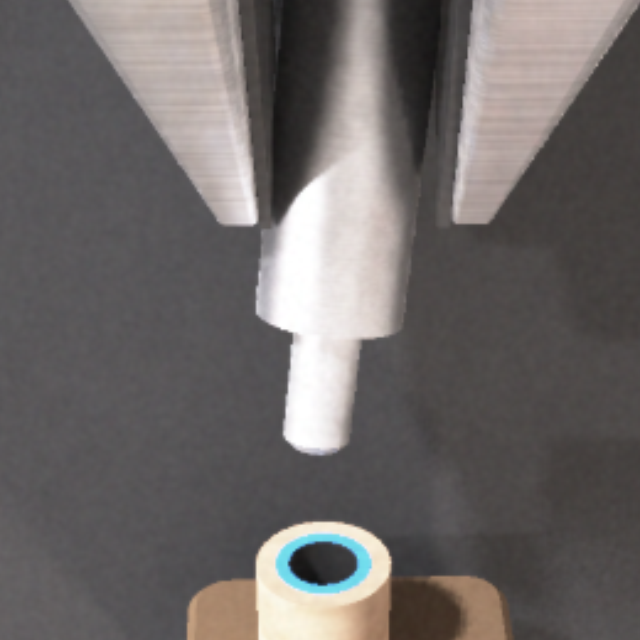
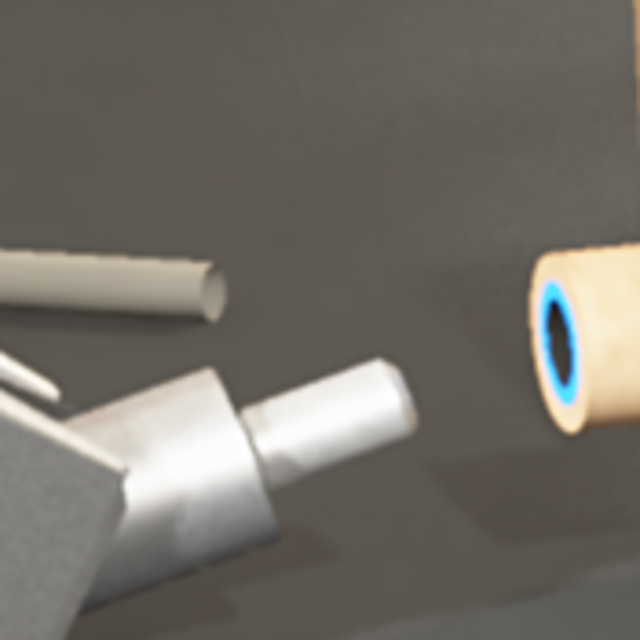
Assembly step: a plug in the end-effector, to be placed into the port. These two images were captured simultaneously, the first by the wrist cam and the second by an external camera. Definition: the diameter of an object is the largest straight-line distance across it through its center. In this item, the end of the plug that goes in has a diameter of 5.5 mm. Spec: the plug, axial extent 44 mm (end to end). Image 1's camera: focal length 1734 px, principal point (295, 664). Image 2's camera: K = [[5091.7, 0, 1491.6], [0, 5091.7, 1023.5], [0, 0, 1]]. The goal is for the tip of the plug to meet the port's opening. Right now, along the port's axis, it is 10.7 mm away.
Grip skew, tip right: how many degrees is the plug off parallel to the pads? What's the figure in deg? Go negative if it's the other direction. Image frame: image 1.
-6
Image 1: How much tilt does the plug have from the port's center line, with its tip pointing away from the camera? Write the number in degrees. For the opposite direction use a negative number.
-16
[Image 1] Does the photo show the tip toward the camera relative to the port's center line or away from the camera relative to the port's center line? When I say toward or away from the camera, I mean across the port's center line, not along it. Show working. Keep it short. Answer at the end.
Image 1: tip at (315, 446), port at (323, 563)
Image 2: tip at (406, 395), port at (559, 343)
Let g be the gap along the axis, d the offset away from image 1's camera, and s the offset to the right in image 1
s ≈ -0.6 mm
In image 1 it looks 9.7 mm out along the axis: 0.77 g + 0.63 d = 9.7
In image 2 it looks 2.3 mm across the axis (down is positive): 0.96 d - 0.27 s = 2.3
Solving: g = 10.8 mm, d = 2.2 mm
Answer: away
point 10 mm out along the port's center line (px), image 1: (322, 469)
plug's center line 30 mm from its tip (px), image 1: (355, 71)
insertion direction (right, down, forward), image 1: [0.02, 0.74, 0.68]
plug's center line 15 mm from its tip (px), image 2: (187, 476)
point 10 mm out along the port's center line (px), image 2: (412, 359)
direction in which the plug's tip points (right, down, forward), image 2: [0.90, -0.38, 0.22]
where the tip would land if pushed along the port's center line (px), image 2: (564, 378)
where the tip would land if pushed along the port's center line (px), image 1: (316, 547)
